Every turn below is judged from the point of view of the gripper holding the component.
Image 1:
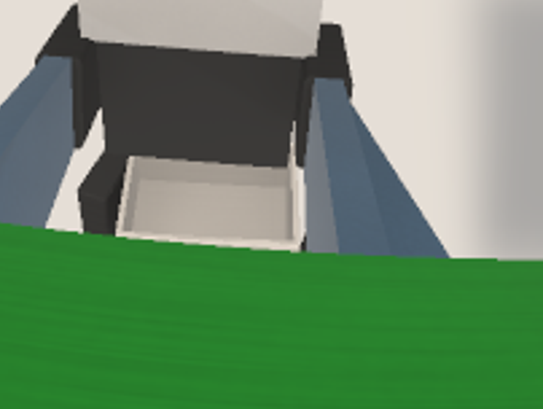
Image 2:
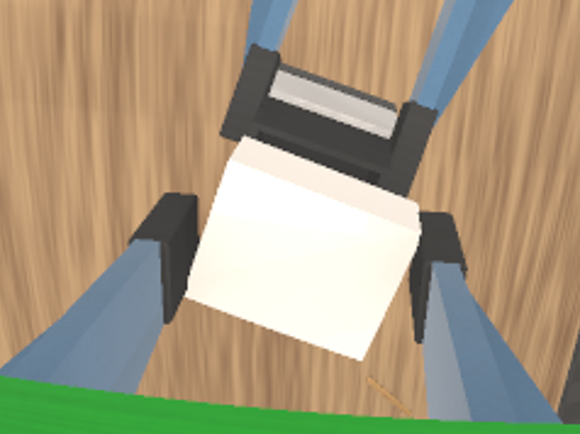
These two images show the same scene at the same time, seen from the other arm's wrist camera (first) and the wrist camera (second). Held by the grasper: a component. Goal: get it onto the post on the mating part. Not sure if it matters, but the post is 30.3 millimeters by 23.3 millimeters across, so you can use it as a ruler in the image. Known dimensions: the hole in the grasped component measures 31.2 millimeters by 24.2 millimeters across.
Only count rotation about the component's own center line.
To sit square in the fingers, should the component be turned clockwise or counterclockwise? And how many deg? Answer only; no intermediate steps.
counterclockwise, 18°
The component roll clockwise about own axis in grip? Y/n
yes
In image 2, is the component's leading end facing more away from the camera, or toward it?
away
